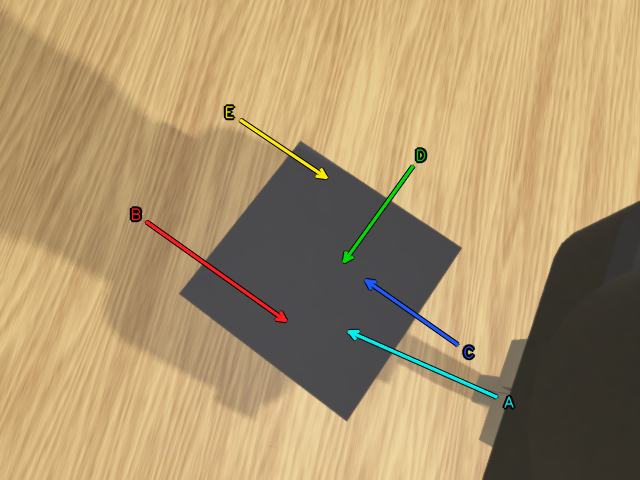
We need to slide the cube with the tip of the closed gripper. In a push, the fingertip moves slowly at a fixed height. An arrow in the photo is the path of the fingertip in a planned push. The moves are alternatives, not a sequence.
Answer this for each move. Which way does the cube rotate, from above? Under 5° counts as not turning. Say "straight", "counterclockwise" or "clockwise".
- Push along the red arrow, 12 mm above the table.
counterclockwise
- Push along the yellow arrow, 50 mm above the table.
clockwise
